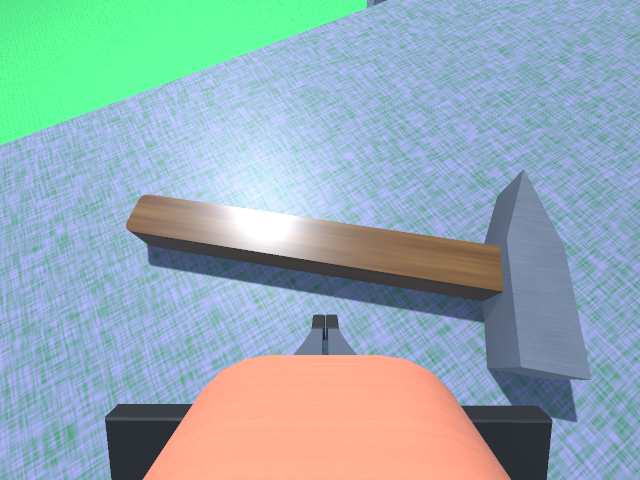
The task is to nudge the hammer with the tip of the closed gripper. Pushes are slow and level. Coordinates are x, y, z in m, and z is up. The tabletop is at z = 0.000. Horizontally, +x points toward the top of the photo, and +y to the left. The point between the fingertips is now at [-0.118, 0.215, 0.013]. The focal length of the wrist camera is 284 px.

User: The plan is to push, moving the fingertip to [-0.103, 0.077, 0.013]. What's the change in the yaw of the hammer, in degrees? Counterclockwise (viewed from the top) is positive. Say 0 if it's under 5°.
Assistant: 35

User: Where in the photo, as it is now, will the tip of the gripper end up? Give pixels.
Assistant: [562, 292]

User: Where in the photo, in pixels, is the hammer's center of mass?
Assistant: [496, 278]
